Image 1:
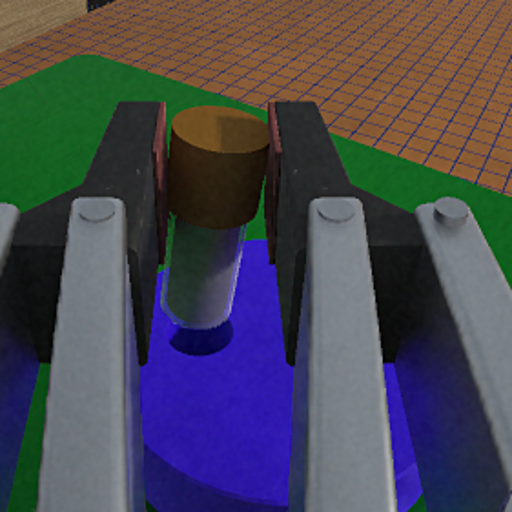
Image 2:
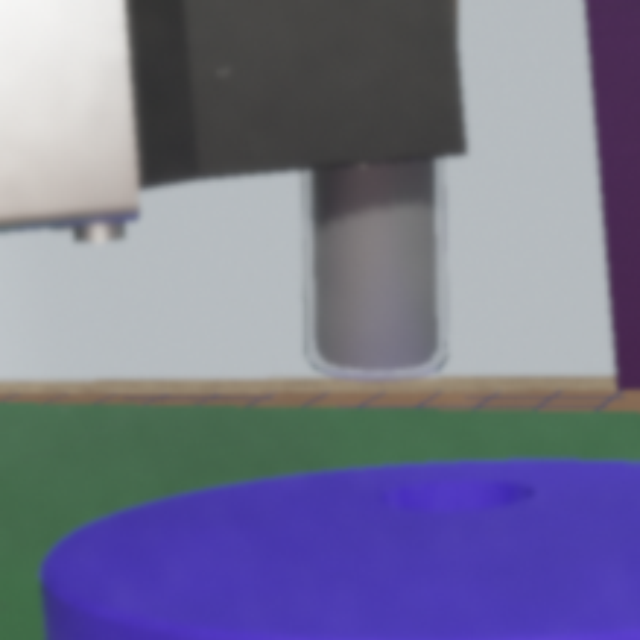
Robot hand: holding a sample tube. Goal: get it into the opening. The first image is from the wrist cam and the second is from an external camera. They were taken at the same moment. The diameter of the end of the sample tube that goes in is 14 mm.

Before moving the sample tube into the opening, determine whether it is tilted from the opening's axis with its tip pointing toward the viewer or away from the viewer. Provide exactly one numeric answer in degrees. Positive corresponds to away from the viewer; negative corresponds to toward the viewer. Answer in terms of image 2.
7
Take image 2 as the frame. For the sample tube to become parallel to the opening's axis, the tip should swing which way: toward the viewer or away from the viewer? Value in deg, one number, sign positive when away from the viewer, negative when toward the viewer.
-7
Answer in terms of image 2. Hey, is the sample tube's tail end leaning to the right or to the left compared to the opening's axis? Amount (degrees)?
4° right
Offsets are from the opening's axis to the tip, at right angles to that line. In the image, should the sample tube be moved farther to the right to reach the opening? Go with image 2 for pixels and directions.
Yes
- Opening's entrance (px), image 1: (199, 330)
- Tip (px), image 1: (195, 308)
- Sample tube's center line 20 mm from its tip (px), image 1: (207, 226)
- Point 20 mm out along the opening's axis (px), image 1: (197, 261)
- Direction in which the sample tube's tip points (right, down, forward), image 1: [-0.13, 0.86, 0.49]
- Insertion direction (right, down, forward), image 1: [0.00, 0.85, 0.52]
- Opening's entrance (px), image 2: (456, 495)
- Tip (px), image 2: (376, 365)
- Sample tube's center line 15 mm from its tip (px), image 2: (373, 216)
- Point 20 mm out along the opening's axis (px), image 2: (439, 294)
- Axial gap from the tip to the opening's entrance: 13.5 mm
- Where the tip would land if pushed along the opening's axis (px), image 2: (388, 500)
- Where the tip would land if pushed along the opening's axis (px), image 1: (196, 353)
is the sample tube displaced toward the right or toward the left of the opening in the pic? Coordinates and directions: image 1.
toward the left
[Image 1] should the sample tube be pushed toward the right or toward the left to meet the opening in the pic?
toward the right
